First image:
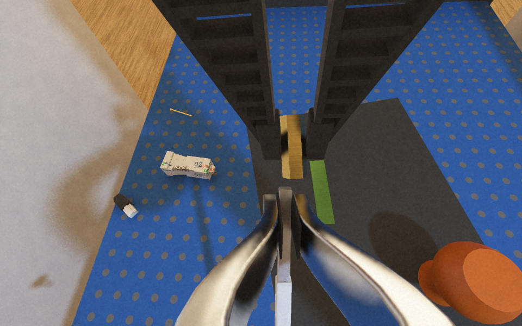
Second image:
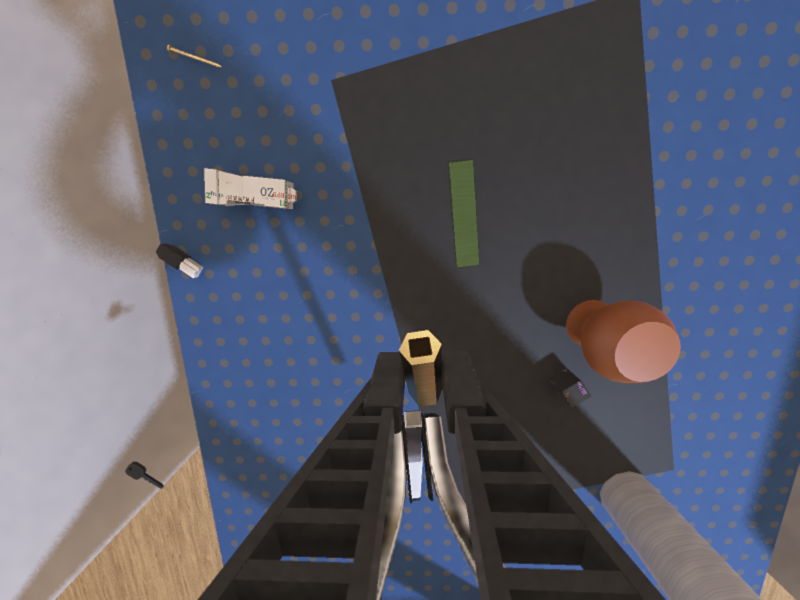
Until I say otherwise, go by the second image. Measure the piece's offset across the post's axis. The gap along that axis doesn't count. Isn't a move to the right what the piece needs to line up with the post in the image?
No
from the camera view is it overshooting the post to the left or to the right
to the right
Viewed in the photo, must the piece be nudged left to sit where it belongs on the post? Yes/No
Yes
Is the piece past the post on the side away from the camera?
Yes
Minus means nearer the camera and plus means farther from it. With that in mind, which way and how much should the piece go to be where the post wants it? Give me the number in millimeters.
-9.2 mm
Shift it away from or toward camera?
Toward
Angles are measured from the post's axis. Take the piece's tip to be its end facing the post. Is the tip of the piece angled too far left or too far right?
Too far right
